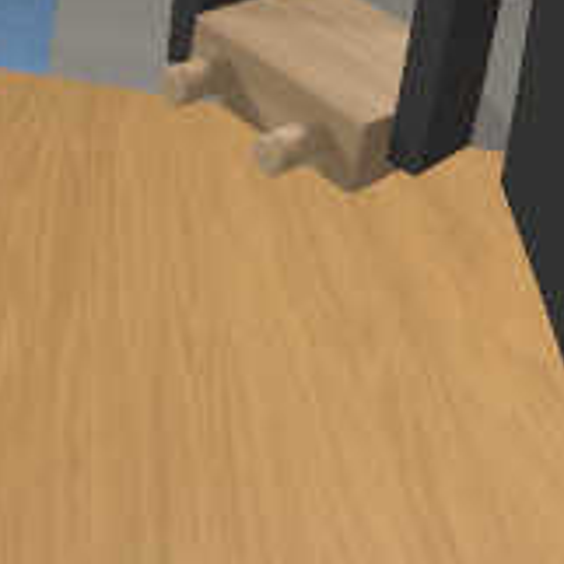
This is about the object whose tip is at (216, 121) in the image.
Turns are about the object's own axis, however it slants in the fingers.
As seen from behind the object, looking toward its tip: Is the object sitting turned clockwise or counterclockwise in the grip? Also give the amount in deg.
6° counterclockwise
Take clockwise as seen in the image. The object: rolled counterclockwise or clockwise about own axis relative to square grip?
clockwise
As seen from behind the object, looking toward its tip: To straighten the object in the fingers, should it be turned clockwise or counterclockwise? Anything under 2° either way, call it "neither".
clockwise
